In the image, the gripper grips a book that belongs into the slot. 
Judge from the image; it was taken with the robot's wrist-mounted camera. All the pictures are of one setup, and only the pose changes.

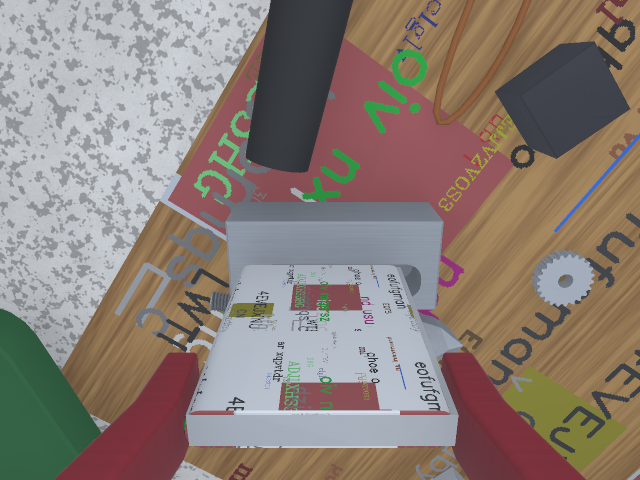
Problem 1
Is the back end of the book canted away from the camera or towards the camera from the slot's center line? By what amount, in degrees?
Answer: 0 degrees
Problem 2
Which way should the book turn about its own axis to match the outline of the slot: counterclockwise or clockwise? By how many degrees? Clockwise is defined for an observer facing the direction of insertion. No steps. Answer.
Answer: 0 degrees
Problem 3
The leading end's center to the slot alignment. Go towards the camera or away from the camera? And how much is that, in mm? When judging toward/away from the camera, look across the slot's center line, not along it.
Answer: Away, 6.4 mm
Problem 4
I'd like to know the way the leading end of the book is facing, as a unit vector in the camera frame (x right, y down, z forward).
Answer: [0.00, -0.34, 0.94]
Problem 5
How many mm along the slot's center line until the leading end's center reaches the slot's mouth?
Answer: 8.6 mm

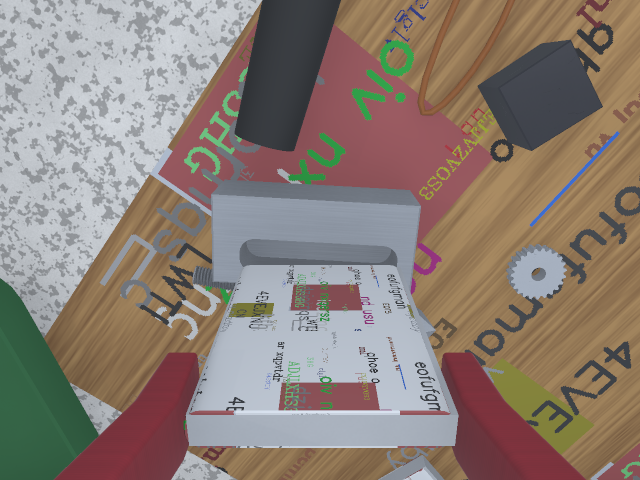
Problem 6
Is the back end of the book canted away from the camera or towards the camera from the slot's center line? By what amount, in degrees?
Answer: Away, 1 degree
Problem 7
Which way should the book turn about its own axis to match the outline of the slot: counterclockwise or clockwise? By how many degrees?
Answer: Clockwise, 3 degrees
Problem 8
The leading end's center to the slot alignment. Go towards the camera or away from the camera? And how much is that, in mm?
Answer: Towards, 0.7 mm
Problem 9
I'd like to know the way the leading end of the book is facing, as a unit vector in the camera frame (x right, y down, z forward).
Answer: [0.00, -0.34, 0.94]
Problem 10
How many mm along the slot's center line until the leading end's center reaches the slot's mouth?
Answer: 18.8 mm

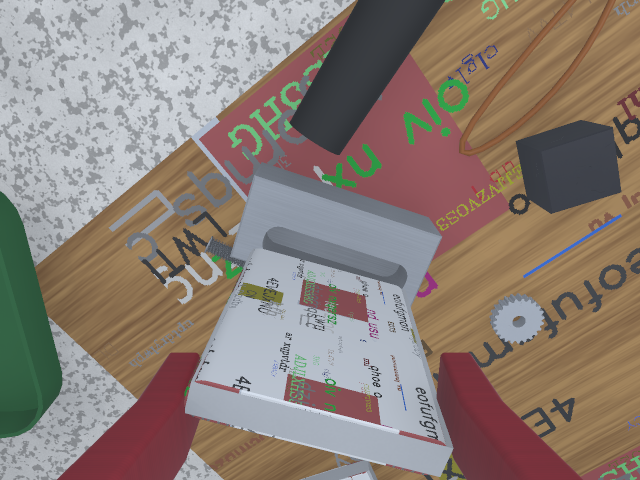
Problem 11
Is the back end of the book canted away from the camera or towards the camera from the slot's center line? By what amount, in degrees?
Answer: Towards, 1 degree
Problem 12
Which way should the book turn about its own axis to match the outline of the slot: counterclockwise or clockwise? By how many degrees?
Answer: Clockwise, 3 degrees
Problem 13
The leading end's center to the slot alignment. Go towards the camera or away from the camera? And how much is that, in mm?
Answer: Away, 4.3 mm
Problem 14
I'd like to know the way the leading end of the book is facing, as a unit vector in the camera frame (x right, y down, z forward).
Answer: [0.03, -0.33, 0.94]
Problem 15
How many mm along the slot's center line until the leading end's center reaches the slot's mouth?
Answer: 29.2 mm

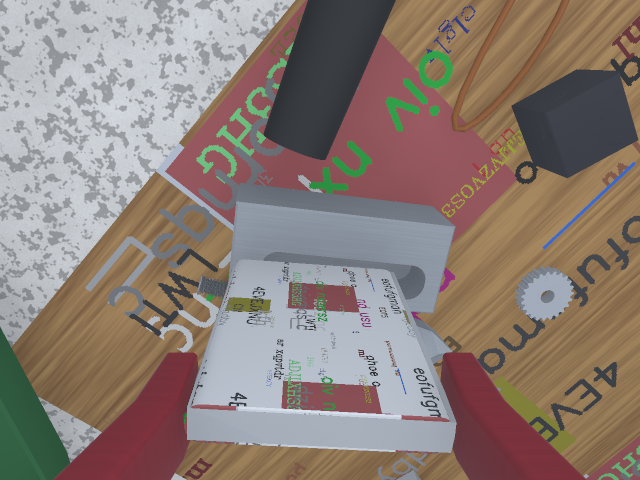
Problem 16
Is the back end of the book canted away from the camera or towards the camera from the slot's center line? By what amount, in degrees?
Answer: Towards, 1 degree
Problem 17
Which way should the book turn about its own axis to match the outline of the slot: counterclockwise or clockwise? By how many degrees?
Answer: Clockwise, 3 degrees
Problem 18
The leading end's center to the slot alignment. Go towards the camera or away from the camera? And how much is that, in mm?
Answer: Away, 5.3 mm
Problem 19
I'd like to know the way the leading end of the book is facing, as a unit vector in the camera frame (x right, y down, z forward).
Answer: [-0.03, -0.34, 0.94]
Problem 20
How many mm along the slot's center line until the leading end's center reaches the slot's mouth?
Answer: 2.7 mm

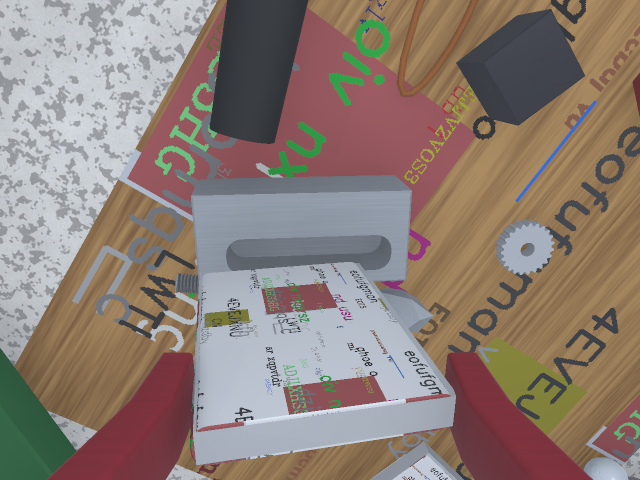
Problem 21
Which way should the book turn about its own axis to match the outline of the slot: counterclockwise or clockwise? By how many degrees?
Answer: 0 degrees
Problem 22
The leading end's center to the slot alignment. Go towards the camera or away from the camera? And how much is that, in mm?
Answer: Towards, 5.1 mm
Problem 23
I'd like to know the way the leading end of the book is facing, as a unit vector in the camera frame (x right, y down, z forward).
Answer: [-0.20, -0.33, 0.92]
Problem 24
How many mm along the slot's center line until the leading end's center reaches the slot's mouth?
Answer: 10.3 mm

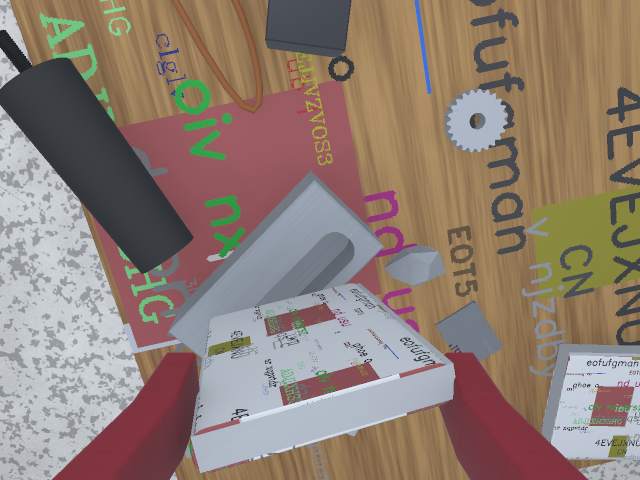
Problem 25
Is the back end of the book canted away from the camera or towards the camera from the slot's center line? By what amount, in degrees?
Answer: Towards, 7 degrees
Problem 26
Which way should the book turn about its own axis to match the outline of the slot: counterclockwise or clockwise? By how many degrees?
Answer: Counterclockwise, 35 degrees
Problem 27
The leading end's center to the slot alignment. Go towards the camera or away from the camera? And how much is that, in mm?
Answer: Towards, 4.4 mm
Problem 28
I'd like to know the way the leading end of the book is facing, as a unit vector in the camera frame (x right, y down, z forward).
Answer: [-0.18, -0.14, 0.97]
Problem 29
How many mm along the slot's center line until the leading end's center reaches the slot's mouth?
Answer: 7.0 mm

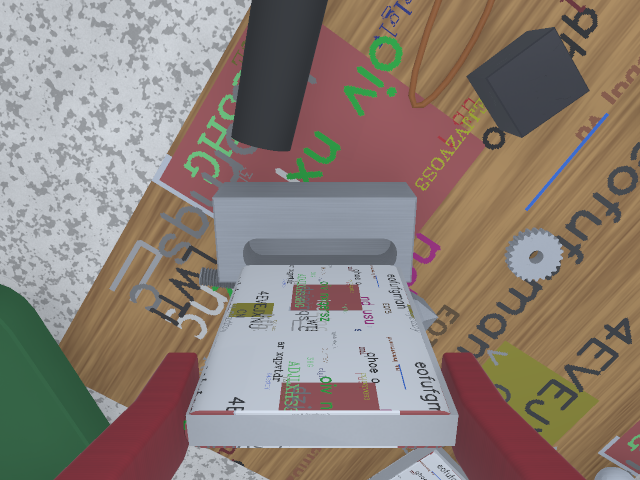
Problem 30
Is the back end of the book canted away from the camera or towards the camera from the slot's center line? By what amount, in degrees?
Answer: 0 degrees
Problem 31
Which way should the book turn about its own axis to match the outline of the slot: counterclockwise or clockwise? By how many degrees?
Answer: 0 degrees
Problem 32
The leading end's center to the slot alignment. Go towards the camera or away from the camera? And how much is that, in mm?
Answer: 0.0 mm
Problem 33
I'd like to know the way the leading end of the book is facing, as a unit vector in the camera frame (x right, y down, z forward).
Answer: [0.00, -0.34, 0.94]
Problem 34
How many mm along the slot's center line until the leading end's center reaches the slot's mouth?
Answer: 25.2 mm
